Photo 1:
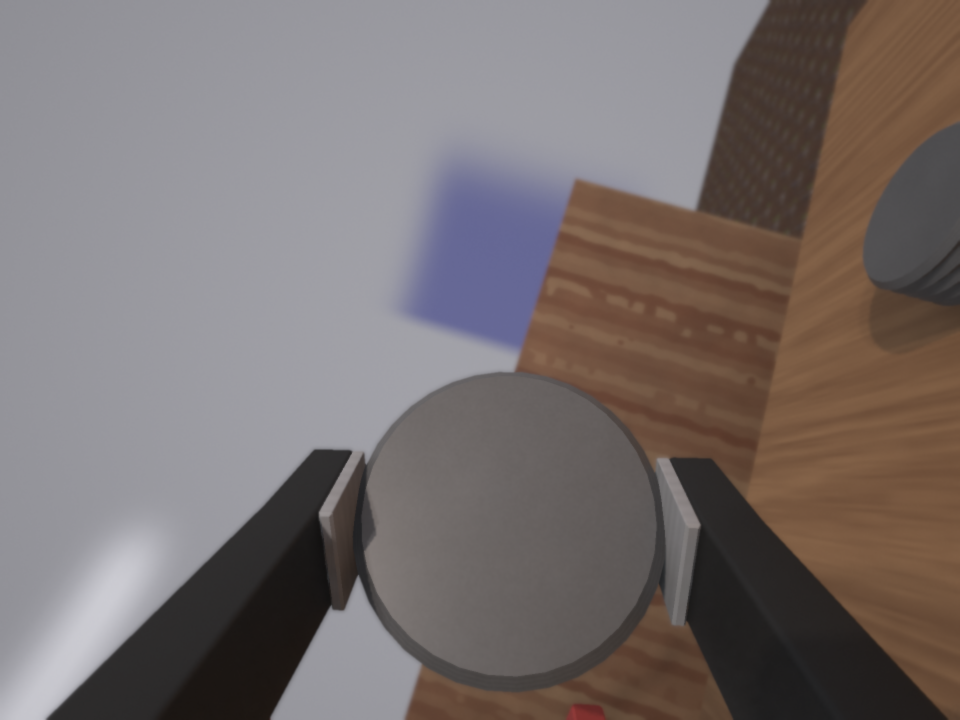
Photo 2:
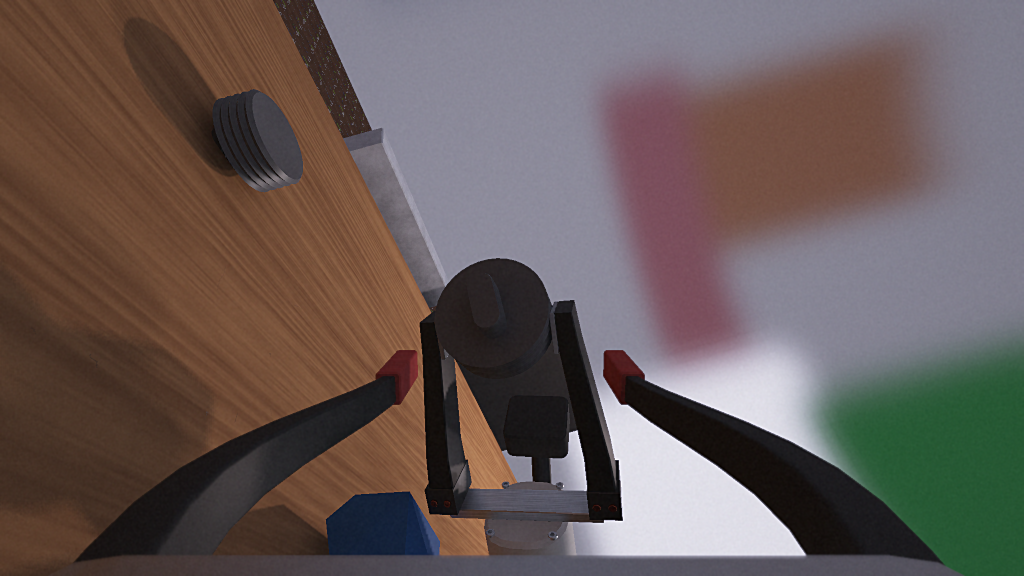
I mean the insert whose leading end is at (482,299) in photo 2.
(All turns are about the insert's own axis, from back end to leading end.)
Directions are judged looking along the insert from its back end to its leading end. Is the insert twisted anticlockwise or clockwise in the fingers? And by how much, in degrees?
15° clockwise

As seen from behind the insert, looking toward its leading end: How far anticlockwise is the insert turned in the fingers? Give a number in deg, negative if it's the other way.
-15

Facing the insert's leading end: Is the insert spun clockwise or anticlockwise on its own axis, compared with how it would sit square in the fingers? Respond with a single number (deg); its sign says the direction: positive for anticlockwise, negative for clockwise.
15

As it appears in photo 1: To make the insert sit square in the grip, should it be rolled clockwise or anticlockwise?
Anticlockwise

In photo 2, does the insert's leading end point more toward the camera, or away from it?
Toward
